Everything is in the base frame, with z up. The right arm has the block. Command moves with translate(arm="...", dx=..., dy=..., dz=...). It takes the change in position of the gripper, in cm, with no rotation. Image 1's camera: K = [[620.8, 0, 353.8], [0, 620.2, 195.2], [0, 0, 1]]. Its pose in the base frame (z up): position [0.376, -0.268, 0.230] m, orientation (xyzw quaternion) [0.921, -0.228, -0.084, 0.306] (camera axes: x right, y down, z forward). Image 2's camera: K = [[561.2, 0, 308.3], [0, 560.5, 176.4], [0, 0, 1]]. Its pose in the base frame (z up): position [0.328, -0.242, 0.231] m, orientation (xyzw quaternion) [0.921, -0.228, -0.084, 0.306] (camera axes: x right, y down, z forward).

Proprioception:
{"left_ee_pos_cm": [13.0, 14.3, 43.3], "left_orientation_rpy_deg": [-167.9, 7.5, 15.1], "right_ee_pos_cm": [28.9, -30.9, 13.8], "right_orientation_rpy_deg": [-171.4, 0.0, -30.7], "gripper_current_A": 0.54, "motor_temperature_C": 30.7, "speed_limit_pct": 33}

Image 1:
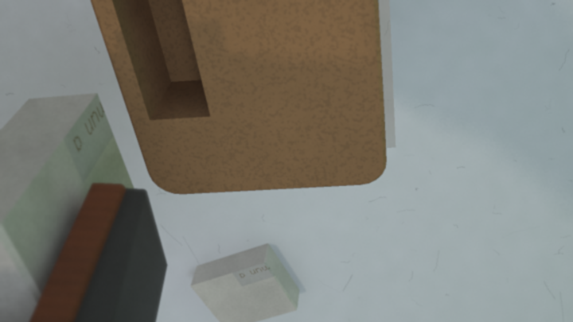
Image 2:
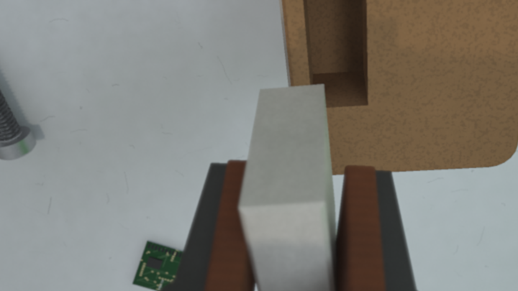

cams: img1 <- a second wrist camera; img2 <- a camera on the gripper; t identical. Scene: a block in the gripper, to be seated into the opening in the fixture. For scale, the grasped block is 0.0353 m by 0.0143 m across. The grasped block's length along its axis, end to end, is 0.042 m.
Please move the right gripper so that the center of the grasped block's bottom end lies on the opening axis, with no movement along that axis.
translate(arm="right", dx=1.4, dy=0.8, dz=0.0)
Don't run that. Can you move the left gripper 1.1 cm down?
translate(arm="left", dx=0.0, dy=0.0, dz=-1.1)
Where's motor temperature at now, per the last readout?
30.7 C
